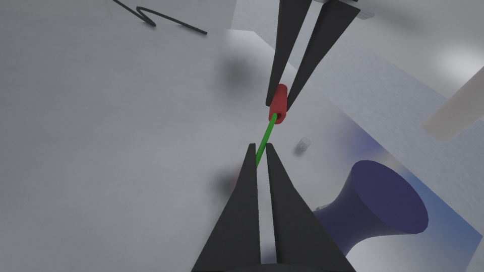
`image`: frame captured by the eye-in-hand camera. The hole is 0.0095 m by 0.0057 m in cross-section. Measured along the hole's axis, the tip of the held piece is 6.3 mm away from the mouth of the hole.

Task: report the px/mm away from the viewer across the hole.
0.7

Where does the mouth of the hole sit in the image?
(278, 116)

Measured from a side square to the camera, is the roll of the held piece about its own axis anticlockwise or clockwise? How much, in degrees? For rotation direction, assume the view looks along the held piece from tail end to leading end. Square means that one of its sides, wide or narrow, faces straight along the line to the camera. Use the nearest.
Can't tell exactly from this view: probably between 12.0° clockwise and 26.0° anticlockwise. A closer look or another angle would help.

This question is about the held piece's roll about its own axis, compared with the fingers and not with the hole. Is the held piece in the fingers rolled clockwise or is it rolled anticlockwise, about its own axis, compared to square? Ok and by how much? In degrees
Can't tell exactly from this view: somewhere between 26.0° clockwise and 12.0° anticlockwise. A closer look or another angle would help.

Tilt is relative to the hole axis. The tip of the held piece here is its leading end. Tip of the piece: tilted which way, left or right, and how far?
10.8° to the right

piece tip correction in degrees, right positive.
-10.8

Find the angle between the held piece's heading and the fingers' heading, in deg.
23.7

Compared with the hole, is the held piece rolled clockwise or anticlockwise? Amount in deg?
Unclear from this view: somewhere between 14.0° clockwise and 25.0° anticlockwise. I'd look again from closer, or from another side.

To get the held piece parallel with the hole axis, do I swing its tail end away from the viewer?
yes

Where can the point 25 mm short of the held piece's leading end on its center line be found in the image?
(267, 133)

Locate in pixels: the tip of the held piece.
(274, 115)

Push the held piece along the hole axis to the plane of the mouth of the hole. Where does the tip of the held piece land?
(275, 111)

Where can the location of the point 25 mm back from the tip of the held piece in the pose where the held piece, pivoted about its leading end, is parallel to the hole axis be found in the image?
(273, 135)

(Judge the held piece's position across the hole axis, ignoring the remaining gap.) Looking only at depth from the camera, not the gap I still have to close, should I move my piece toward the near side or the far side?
Toward the far side.

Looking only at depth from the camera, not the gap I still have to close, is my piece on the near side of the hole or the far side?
It's on the near side.
